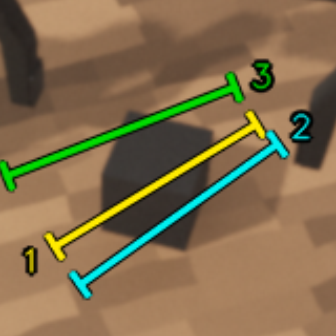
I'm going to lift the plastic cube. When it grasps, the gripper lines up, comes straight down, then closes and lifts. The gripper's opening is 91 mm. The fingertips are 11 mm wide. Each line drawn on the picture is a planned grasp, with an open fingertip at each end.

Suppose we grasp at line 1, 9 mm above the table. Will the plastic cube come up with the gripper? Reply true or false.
true
